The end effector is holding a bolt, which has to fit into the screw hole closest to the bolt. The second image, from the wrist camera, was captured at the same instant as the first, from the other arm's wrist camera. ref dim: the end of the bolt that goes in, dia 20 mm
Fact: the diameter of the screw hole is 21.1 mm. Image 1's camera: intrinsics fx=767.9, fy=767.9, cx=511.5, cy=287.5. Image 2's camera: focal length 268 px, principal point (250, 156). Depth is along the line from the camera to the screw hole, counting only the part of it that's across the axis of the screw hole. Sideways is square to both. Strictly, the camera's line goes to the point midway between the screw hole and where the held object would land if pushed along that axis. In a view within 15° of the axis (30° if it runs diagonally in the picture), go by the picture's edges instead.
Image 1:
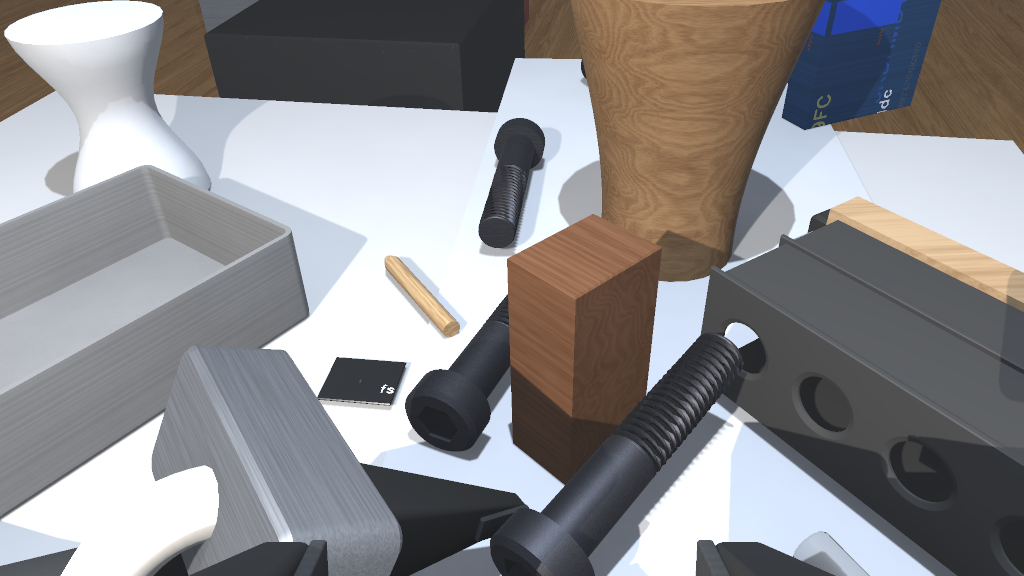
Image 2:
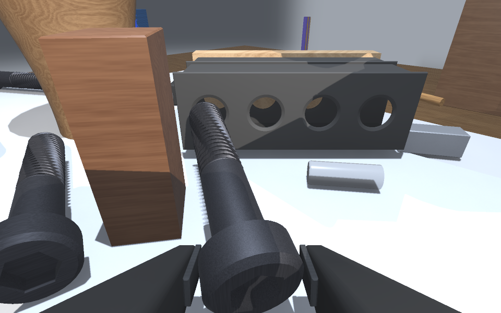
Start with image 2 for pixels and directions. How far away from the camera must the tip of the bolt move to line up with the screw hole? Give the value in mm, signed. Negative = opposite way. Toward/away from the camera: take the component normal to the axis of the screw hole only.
1.0
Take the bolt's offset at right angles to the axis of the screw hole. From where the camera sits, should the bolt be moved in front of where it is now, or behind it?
behind
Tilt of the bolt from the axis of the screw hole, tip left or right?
Left
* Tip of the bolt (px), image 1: (720, 352)
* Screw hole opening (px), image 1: (742, 349)
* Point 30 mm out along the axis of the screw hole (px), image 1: (683, 380)
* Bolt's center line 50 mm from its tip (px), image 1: (645, 440)
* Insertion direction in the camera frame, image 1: [0.84, -0.34, 0.43]
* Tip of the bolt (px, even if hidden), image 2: (204, 116)
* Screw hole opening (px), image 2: (210, 113)
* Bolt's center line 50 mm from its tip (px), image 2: (218, 163)
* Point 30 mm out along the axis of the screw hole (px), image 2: (202, 132)
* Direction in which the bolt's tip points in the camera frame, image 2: [-0.27, -0.57, 0.78]
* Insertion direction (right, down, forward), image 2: [0.00, -0.49, 0.87]
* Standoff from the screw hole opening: 9.9 mm
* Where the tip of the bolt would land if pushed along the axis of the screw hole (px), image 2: (207, 110)
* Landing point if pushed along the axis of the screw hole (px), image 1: (739, 343)
